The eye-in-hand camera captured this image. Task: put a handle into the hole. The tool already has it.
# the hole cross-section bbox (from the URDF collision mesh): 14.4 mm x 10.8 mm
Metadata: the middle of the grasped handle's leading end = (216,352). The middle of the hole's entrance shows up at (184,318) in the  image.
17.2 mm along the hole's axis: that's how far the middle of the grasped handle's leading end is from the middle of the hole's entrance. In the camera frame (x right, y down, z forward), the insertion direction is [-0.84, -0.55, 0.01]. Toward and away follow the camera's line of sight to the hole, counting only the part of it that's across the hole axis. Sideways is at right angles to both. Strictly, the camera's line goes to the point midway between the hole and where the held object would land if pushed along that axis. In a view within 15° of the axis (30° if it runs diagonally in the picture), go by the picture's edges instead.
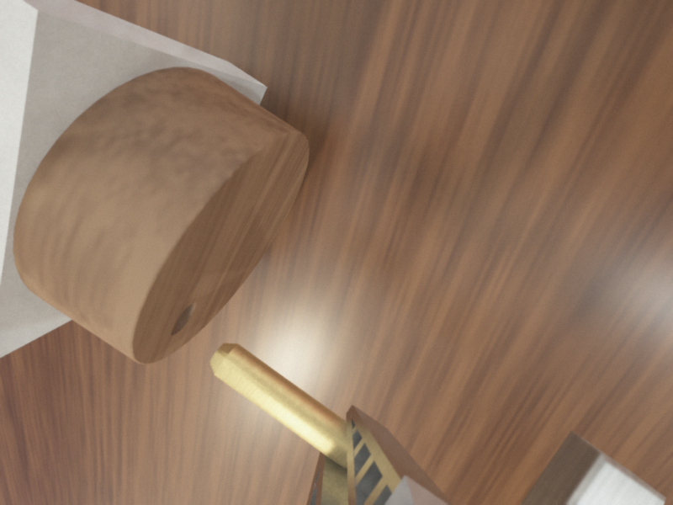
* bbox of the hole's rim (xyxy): [171, 302, 196, 335]
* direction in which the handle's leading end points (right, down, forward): [-0.81, -0.58, 0.00]
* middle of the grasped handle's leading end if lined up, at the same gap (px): (224,345)
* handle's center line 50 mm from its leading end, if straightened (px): (339,433)
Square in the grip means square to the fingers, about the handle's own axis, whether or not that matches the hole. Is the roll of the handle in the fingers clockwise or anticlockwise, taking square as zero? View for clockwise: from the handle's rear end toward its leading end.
anticlockwise
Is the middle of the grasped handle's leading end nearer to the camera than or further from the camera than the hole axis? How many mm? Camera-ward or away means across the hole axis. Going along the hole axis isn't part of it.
nearer, 4.5 mm
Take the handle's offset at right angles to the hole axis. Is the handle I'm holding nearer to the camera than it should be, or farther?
It's nearer than it should be.
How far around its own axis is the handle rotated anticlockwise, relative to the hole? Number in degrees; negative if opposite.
1
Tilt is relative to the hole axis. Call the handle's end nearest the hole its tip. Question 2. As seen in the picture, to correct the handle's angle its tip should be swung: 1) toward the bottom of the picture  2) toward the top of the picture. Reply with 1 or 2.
1
